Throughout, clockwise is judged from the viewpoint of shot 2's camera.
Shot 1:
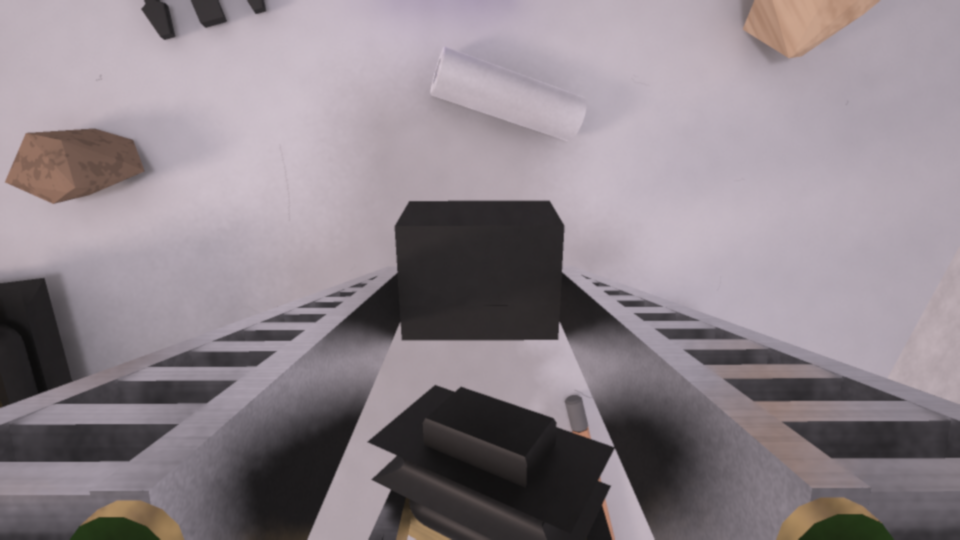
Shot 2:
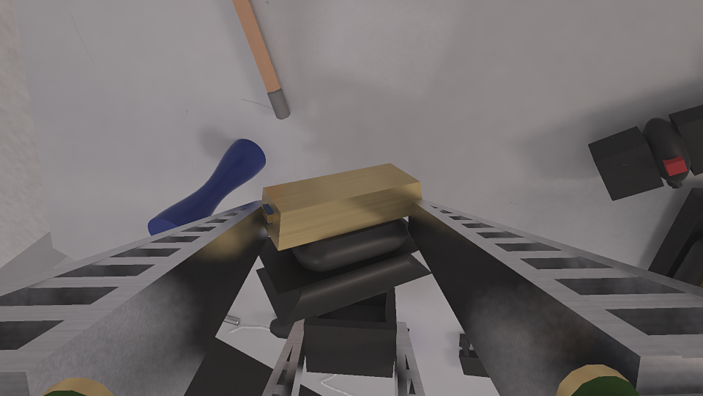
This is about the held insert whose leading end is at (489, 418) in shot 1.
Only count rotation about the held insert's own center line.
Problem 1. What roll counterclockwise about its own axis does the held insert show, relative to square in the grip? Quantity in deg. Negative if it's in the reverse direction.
25.2
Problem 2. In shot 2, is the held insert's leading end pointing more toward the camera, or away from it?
Away
